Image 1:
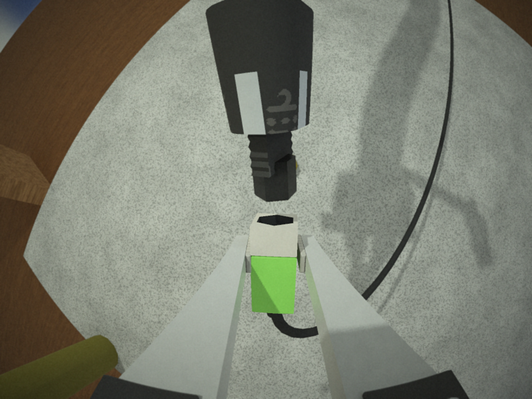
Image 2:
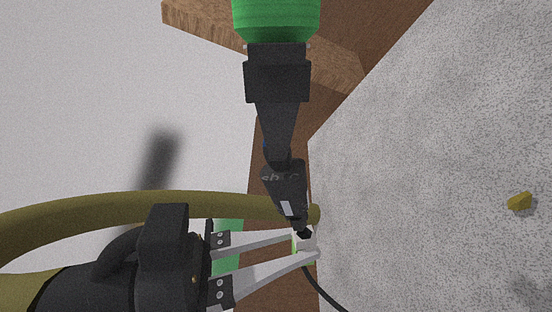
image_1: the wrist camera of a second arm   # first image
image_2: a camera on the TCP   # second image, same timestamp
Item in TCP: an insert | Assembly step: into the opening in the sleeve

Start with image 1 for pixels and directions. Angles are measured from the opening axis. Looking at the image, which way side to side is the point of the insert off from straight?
Right
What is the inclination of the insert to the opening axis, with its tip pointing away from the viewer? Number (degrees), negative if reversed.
14
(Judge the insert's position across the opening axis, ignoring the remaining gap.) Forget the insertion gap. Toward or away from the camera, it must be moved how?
Away from the camera
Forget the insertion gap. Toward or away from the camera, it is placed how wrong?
Too much toward the camera
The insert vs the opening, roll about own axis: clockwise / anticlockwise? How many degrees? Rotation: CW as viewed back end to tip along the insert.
22° clockwise
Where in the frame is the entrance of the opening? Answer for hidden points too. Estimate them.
(275, 219)
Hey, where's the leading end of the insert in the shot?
(275, 193)
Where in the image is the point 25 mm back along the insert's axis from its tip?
(270, 112)
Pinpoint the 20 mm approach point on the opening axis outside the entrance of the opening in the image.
(276, 159)
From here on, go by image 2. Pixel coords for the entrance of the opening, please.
(304, 232)
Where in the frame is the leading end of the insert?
(299, 225)
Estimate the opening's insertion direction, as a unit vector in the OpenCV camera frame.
[0.01, 0.88, 0.47]
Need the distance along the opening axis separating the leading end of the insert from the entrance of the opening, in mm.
9.7
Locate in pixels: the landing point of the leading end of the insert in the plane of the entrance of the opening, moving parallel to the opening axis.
(298, 234)
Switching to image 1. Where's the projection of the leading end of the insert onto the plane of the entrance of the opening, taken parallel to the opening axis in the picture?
(275, 223)
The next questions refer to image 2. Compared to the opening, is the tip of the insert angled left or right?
Right.
